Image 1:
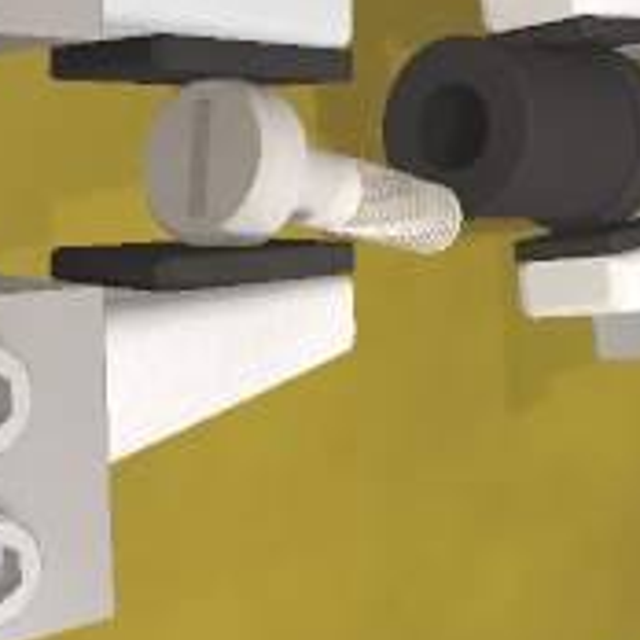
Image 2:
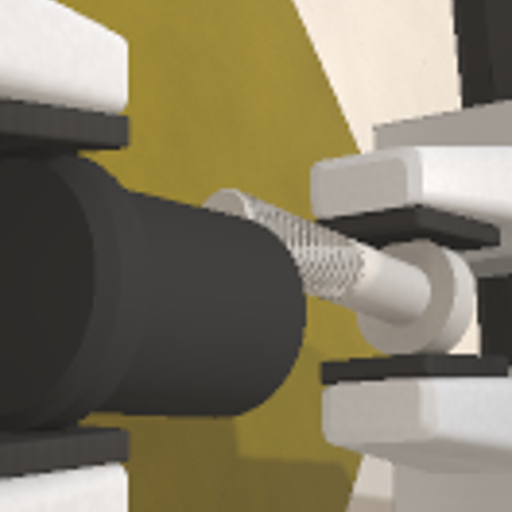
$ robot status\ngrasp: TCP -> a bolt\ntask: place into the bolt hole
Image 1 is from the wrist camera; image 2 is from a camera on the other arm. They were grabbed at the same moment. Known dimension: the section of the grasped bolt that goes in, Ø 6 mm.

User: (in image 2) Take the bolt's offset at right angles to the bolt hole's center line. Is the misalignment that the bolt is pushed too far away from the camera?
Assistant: Yes

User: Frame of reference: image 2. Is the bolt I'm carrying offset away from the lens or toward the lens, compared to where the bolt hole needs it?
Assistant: It's offset away from the lens.

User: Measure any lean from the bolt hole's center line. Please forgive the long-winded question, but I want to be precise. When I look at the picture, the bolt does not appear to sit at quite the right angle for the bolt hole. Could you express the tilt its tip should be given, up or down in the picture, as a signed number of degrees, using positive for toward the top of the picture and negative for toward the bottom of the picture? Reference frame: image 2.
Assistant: -7°

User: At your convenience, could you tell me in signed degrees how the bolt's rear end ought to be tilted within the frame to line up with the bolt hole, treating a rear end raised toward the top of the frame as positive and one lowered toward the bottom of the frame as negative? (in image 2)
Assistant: +7°

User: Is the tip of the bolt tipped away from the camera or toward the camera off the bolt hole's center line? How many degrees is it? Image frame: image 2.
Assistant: 7 degrees away

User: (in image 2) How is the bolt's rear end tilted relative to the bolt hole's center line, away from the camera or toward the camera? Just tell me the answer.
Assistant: toward
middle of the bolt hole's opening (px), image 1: (452, 127)
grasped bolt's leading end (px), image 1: (432, 219)
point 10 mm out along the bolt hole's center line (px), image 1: (379, 120)
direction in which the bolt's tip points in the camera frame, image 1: [0.55, 0.18, 0.81]
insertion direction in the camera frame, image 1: [0.64, 0.04, 0.77]
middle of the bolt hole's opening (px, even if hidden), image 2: (223, 317)
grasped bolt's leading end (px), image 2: (219, 222)
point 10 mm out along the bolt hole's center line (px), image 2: (295, 327)
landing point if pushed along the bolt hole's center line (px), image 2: (209, 220)
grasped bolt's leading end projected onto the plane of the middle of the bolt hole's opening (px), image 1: (440, 218)
